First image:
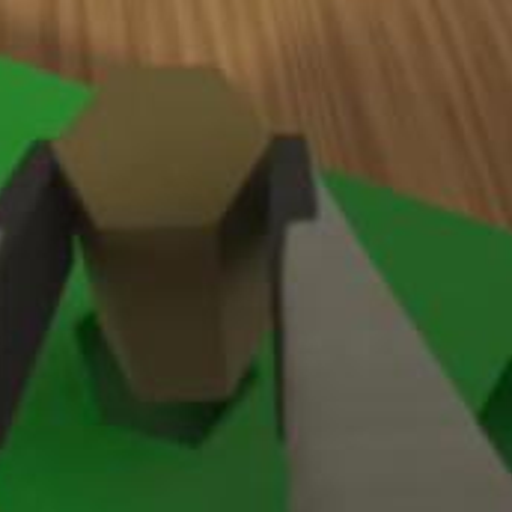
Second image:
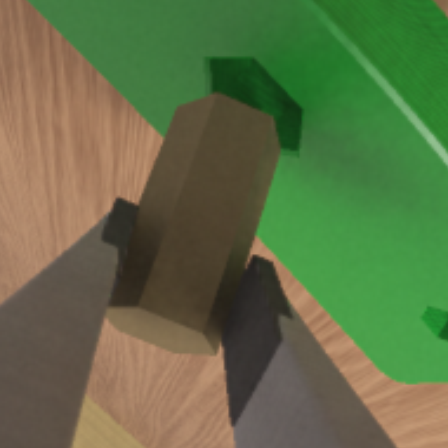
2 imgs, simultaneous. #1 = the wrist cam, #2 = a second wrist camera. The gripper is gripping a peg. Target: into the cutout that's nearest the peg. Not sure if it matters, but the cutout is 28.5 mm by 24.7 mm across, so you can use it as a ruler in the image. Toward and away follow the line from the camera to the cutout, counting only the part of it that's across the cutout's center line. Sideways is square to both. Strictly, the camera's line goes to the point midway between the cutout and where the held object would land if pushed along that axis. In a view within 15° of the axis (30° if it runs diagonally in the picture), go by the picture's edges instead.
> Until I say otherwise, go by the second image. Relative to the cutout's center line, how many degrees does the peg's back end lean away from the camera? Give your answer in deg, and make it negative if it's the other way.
-5
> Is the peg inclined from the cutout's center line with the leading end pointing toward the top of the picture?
yes
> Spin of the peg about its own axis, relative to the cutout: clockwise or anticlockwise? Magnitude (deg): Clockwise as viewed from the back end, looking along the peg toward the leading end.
anticlockwise, 9 degrees
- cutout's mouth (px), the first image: (168, 349)
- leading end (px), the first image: (186, 326)
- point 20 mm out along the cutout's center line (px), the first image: (213, 286)
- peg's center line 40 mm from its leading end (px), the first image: (166, 176)
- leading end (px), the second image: (229, 128)
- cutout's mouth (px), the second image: (251, 107)
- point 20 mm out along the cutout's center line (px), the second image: (195, 163)
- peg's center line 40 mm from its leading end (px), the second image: (170, 296)
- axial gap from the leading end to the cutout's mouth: 8.2 mm
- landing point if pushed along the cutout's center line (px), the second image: (252, 106)
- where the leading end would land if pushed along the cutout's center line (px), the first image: (168, 350)
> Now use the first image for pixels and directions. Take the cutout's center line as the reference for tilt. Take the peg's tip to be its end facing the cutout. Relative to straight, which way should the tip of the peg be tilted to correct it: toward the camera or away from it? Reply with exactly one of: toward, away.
toward
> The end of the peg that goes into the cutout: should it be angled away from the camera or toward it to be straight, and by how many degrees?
Toward the camera, 14°
